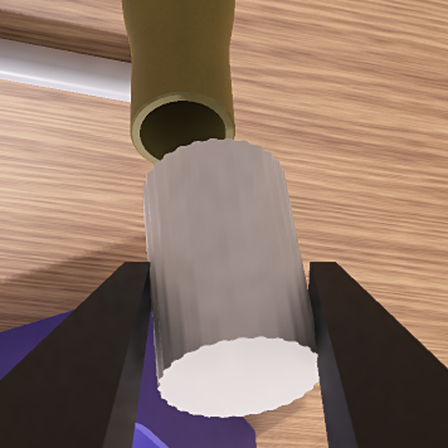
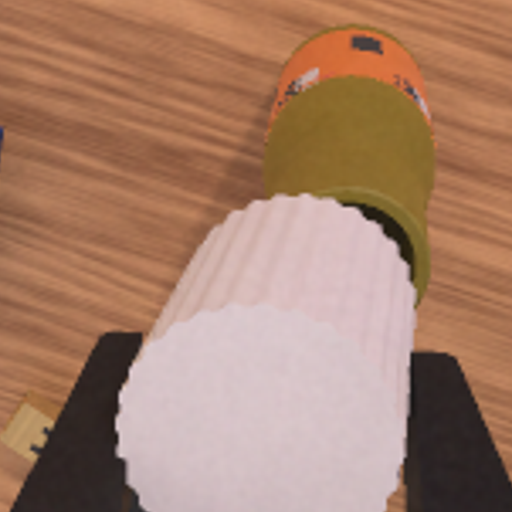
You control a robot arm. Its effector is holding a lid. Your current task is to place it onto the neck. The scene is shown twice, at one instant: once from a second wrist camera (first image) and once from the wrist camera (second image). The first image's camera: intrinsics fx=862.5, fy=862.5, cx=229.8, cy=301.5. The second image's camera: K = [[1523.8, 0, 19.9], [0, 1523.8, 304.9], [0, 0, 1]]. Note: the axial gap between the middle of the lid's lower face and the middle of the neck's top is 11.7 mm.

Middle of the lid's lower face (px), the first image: [214, 189]
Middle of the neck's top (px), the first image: [183, 134]
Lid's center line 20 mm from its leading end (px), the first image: [230, 302]
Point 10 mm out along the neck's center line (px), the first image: [184, 181]
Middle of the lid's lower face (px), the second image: [297, 304]
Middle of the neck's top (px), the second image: [346, 266]
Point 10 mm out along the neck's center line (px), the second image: [345, 303]
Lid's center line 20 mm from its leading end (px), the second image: [273, 382]
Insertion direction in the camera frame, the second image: [0.20, -0.36, 0.91]
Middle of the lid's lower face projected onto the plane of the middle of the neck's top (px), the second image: [302, 261]
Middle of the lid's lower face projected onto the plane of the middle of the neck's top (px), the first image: [210, 133]

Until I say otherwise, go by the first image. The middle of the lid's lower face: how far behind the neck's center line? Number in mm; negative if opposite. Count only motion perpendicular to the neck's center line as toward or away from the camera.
+0.1

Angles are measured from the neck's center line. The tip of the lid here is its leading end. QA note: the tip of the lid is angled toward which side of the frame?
Left

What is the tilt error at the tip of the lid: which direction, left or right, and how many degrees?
Left, 4°

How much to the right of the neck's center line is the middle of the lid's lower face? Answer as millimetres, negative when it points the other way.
+4.3

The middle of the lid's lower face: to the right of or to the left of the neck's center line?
Right

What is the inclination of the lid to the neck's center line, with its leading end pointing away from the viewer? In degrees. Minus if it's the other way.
-3

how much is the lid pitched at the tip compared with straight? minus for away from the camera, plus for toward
+3°
